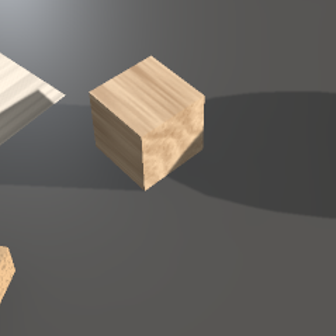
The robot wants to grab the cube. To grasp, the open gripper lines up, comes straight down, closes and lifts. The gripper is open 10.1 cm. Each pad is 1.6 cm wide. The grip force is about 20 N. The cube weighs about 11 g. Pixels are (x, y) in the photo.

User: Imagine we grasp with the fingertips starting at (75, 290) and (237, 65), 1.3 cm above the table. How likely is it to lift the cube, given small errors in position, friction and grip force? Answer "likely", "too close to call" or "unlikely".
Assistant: too close to call
